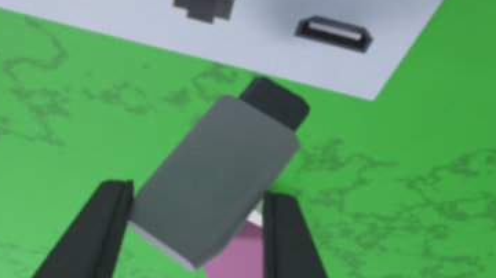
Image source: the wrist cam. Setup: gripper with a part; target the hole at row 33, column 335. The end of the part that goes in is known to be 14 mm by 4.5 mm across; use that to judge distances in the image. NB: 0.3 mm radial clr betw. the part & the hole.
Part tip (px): [282, 92]
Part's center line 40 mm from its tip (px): [169, 234]
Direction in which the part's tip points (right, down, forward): [0.58, -0.73, 0.37]
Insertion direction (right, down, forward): [0.17, -0.85, 0.50]
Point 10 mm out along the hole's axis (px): [332, 68]
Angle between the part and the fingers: 40°
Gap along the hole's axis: 12.9 mm
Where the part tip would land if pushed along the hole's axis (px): [289, 49]
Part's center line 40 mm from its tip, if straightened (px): [258, 264]
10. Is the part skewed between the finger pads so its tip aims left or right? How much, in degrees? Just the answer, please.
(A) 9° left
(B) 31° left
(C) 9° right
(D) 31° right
D
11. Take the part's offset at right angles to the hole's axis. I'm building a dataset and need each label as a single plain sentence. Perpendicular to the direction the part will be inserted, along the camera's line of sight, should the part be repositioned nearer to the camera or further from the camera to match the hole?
It should be repositioned nearer to the camera.
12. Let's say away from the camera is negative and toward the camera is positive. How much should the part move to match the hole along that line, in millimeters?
+5.6 mm
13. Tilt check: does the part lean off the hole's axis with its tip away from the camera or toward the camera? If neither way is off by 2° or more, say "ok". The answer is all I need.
ok
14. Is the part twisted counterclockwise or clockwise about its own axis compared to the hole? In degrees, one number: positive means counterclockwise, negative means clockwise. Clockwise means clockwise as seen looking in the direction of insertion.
7
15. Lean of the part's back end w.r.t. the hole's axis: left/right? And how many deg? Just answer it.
Left, 26°
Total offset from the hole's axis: 11.1 mm
